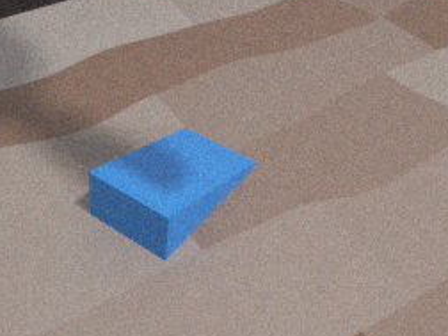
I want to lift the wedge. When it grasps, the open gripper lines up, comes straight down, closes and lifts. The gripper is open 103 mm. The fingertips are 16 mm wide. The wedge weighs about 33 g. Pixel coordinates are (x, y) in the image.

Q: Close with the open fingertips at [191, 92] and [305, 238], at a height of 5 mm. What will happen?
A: It slips out of the fingers as they lift.
